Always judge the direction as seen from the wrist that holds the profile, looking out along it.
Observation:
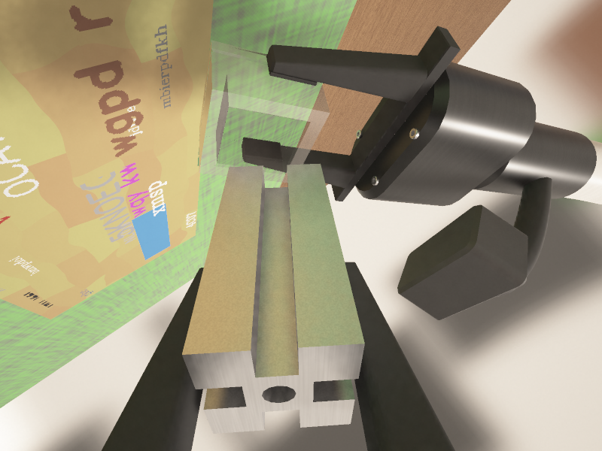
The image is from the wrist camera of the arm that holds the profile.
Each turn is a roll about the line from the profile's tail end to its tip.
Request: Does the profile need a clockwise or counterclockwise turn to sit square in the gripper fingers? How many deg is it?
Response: Clockwise, 0.1 degrees
